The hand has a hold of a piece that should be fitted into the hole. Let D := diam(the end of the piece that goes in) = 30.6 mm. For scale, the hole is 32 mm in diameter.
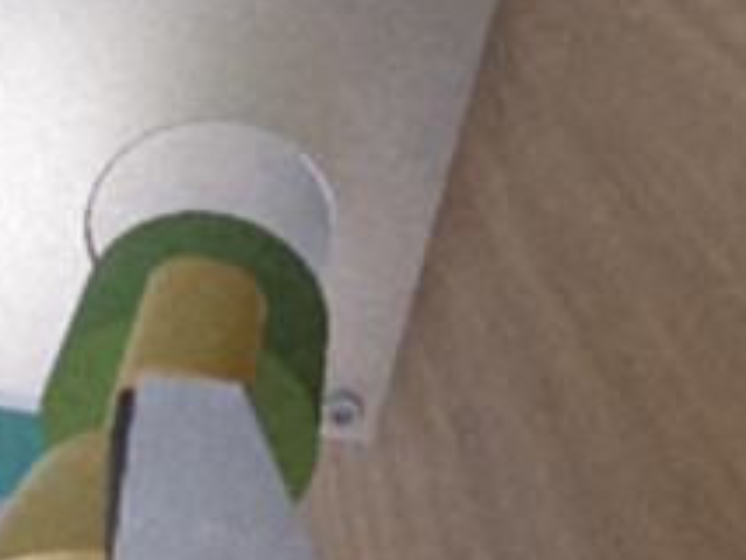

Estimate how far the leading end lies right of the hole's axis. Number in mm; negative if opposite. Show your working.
Leading end at [205, 314], hole at [210, 232]
Gap along the axis ≈ 14.5 mm
Pushed straight in, it lands at [206, 251]
Its miss has a component of 4.1 px left
Scale that way ≈ 7.59 px/mm
Offset = 4.1 / 7.59 = 0.5 mm
Answer: -0.5

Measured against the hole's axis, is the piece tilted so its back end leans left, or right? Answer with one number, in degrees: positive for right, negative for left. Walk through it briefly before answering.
Leading end at [205, 314]
10 mm back along its center line: [194, 360]
If it were straight, that would be at [205, 362]
The difference has a component of 10.7 px left
At about 8.58 px/mm, that's 10.7 / 8.58 = 1.2 mm
Its back end leans asin(1.2 / 10) = 7° that way, so its leading end points right
Answer: -7

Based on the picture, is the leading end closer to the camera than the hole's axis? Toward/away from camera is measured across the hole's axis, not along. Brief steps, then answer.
Leading end at [205, 314], hole at [210, 232]
Gap along the axis ≈ 14.5 mm
Pushed straight in, it lands at [206, 251]
Its miss has a component of 18.9 px farther from the camera
Scale that way ≈ 6.5 px/mm
Offset = 18.9 / 6.5 = 2.9 mm
Answer: No

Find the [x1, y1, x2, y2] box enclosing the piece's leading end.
[90, 210, 323, 410]

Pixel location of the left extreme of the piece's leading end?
[90, 305]

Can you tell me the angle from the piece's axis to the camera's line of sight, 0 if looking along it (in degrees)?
34°

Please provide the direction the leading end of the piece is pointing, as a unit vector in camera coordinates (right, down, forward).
[0.13, -0.42, 0.90]

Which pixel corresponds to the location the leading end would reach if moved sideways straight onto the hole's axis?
[210, 294]
